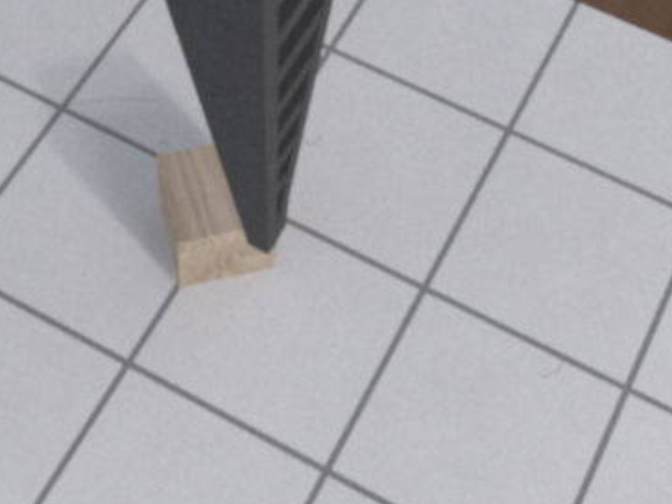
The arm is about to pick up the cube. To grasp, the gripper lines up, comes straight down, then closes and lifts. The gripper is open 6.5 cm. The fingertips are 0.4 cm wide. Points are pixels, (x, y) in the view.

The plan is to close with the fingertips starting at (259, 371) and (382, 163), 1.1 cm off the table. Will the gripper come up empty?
Yes.
